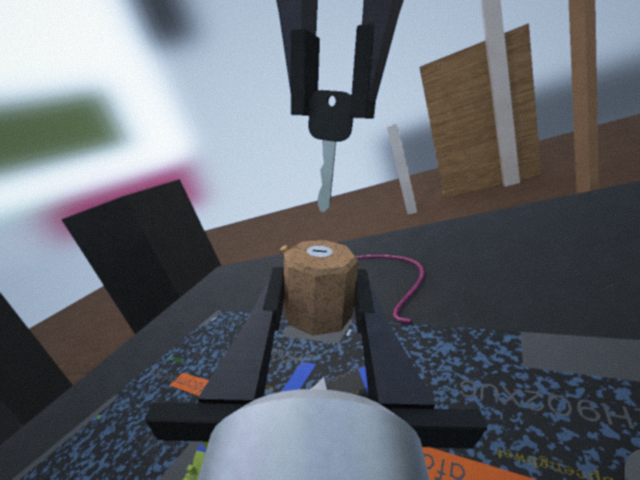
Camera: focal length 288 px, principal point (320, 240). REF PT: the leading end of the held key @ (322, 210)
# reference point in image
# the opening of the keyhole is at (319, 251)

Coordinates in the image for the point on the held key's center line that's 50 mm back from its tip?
(332, 97)
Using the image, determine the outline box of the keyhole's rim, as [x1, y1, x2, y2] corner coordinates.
[312, 249, 327, 252]
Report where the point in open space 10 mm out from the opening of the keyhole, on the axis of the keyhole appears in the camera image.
(320, 232)
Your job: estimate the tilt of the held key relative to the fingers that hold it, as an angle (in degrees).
3 degrees
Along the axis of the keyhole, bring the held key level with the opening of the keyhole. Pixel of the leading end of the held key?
(320, 247)
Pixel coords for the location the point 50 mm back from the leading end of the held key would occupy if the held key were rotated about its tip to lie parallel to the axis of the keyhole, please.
(328, 97)
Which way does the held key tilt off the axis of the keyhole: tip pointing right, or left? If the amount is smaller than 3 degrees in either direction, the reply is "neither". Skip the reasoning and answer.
neither
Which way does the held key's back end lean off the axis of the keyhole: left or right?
right
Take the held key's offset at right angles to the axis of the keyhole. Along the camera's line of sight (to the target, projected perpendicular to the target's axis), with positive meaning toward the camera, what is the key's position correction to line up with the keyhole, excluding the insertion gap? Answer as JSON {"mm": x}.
{"mm": 4.6}
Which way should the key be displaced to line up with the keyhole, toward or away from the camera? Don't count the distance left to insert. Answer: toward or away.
toward
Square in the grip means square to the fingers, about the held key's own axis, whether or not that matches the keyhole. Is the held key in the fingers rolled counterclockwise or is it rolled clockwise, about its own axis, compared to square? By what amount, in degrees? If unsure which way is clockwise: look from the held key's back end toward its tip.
Hard to tell from this view: somewhere between 29 degrees clockwise and 5 degrees counterclockwise. I'd look again from closer, or from another side.
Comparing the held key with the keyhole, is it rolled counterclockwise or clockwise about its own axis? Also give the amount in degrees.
Unclear from this view: probably between 23 degrees clockwise and 11 degrees counterclockwise. I'd look again from closer, or from another side.
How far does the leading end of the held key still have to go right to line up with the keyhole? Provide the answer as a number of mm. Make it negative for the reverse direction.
-0.6
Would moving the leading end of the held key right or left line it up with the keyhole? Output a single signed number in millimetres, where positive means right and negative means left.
-0.6
